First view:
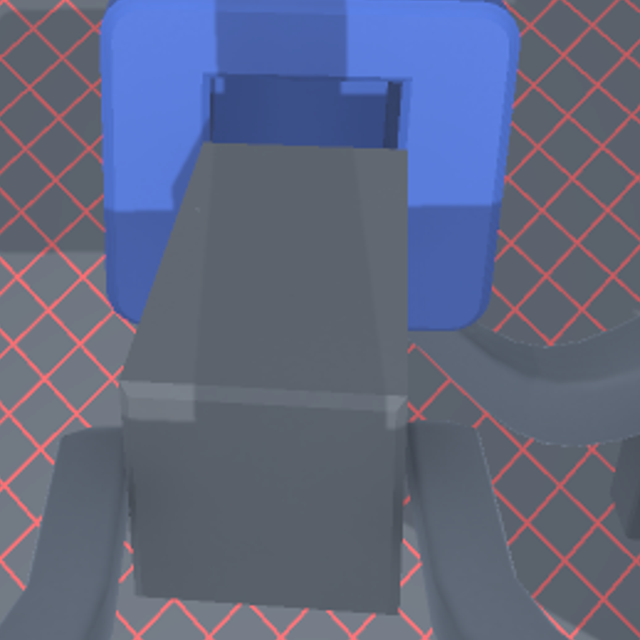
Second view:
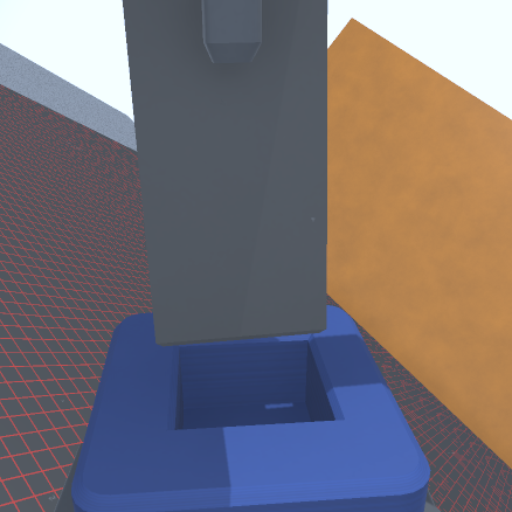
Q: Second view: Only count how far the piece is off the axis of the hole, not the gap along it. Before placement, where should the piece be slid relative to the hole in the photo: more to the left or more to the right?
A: It should be slid more to the right.
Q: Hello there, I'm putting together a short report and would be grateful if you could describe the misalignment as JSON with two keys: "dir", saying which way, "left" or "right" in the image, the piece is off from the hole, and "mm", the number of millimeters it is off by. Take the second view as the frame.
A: {"dir": "left", "mm": 2}
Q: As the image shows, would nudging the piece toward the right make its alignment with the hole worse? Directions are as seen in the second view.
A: No
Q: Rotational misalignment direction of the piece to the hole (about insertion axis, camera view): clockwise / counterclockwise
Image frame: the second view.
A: counterclockwise
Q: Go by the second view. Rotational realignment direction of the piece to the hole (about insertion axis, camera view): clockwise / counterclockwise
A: clockwise
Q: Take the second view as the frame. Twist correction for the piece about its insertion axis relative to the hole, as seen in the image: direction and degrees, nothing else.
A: clockwise 2°
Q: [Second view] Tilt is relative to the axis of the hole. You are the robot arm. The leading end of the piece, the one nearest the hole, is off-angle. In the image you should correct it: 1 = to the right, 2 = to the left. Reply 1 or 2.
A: 2
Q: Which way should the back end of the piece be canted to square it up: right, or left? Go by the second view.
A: It should be canted right.
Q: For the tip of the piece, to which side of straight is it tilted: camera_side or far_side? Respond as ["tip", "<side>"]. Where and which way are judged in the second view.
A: ["tip", "camera_side"]
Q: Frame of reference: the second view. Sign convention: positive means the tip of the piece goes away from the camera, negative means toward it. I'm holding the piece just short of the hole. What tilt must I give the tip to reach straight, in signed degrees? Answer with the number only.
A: 7
